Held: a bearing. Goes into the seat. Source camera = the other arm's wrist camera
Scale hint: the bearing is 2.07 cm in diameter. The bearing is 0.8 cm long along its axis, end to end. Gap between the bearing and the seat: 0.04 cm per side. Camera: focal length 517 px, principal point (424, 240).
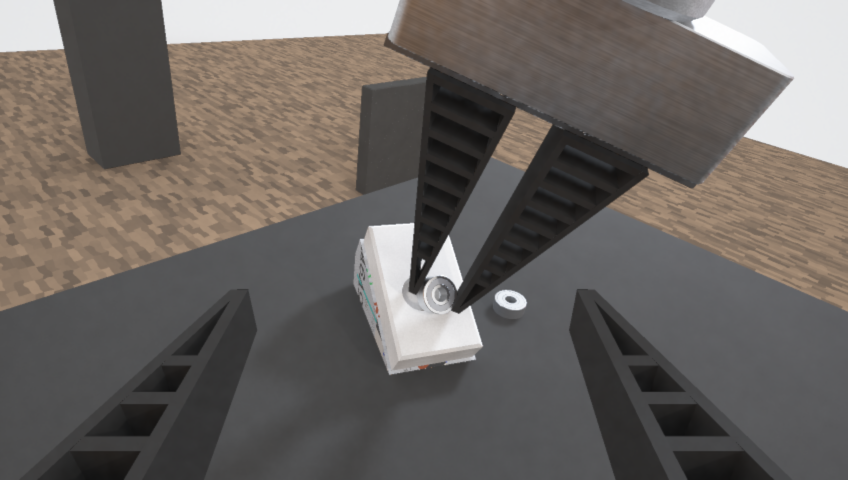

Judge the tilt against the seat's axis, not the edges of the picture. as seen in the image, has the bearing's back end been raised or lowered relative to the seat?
it's been lowered.
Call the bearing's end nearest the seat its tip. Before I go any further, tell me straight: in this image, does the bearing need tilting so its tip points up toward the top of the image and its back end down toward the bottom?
No
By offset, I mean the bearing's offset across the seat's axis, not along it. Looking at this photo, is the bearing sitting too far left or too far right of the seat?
It's sitting too far right.
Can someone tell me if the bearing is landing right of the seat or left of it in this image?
It's landing right of it.
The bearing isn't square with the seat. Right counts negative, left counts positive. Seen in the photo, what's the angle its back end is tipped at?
-13°
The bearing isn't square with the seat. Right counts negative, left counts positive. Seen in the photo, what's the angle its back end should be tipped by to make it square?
13°
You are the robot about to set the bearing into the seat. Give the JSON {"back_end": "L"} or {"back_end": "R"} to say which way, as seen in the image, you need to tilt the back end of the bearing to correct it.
{"back_end": "L"}
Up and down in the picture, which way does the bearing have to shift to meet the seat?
Up
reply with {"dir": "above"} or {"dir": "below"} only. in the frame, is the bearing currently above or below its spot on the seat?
{"dir": "below"}
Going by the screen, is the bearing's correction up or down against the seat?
The correction is up on the screen.
